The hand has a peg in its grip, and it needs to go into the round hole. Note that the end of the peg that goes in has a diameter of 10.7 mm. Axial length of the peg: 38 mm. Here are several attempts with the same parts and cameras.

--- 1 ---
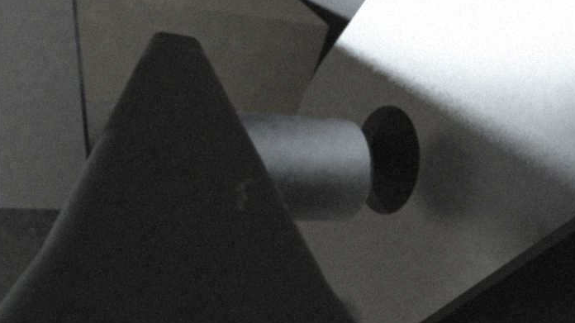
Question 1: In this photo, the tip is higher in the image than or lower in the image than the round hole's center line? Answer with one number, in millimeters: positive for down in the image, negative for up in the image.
1
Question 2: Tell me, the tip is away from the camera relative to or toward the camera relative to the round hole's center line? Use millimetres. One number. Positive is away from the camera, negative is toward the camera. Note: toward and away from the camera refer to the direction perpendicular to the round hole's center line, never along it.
-2
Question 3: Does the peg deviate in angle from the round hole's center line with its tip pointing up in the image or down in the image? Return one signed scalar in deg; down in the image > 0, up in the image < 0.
-1
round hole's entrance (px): (384, 159)

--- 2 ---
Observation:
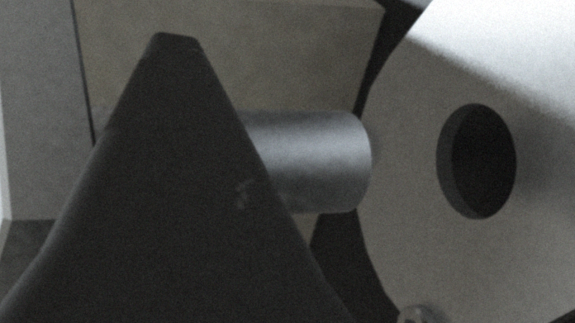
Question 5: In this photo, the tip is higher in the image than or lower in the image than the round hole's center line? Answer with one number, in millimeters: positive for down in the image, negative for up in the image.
0
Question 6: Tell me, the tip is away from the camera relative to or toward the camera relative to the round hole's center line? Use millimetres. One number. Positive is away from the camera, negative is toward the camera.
6
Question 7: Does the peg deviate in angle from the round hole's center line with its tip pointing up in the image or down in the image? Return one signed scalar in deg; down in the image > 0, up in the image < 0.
0
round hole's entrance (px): (473, 161)

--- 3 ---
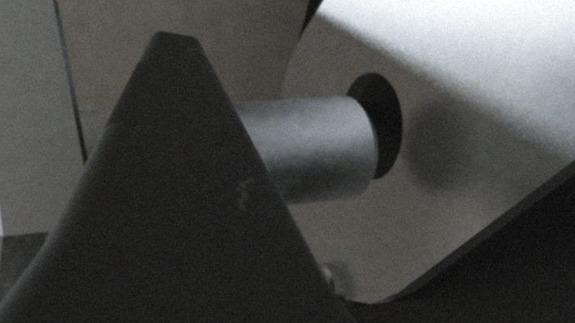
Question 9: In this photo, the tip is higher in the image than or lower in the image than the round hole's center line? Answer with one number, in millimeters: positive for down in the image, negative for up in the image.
2
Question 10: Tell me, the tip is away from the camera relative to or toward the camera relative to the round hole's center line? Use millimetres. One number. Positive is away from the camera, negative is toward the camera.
-4
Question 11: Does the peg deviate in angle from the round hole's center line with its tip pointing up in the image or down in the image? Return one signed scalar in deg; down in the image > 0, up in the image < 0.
-3
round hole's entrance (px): (369, 126)

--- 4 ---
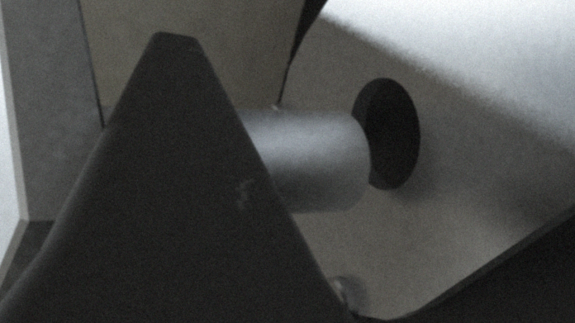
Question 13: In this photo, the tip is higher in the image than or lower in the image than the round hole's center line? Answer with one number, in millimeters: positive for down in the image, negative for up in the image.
3
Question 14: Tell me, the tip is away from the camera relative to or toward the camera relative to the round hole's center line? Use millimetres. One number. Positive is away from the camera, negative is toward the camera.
2
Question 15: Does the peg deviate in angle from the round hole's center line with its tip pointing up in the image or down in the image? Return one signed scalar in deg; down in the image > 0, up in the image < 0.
2
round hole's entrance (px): (382, 134)

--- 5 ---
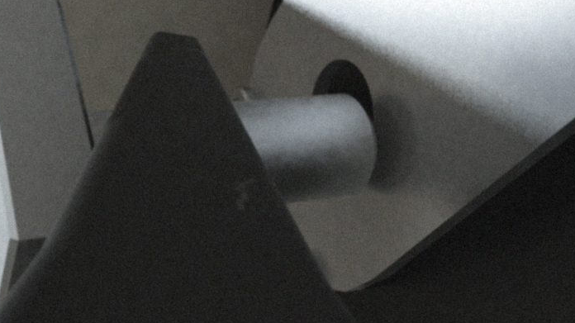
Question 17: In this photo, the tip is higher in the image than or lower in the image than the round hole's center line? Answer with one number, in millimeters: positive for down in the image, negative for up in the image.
3
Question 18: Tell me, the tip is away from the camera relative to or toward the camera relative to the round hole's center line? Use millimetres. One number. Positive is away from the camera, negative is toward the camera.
-4
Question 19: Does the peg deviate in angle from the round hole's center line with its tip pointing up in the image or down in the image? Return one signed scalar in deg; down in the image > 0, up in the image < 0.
-2
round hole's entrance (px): (339, 113)

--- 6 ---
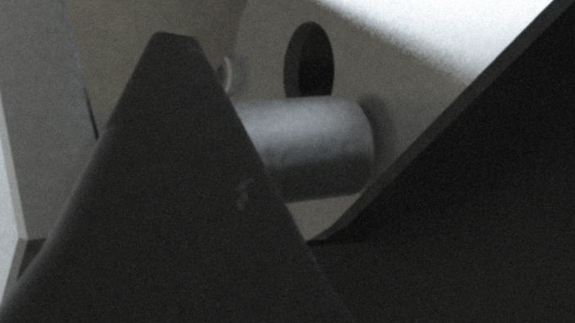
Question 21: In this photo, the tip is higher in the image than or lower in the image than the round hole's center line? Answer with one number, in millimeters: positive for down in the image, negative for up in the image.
8
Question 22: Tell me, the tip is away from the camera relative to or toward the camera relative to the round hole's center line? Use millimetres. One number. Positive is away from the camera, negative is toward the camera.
-10
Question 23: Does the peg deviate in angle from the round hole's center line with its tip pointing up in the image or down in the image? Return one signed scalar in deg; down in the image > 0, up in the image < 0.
-4
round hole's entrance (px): (307, 72)

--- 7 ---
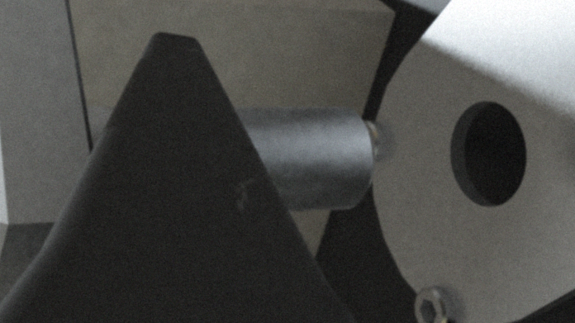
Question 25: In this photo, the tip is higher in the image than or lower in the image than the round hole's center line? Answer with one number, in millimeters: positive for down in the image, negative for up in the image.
0
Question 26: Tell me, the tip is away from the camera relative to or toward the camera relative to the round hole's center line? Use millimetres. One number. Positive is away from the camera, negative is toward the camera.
0
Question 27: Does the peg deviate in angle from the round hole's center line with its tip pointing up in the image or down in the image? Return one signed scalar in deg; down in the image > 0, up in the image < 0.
0
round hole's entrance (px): (485, 153)

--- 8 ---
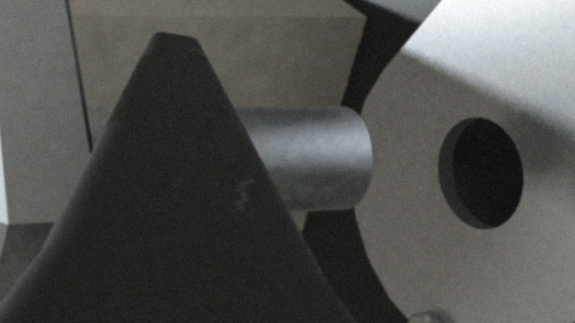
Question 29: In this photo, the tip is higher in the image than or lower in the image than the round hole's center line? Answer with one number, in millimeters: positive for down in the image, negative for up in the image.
-3
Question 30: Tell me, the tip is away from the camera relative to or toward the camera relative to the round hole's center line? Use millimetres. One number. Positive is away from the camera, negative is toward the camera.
4
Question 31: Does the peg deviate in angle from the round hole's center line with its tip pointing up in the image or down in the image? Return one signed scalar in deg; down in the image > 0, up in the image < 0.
3
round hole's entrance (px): (477, 173)
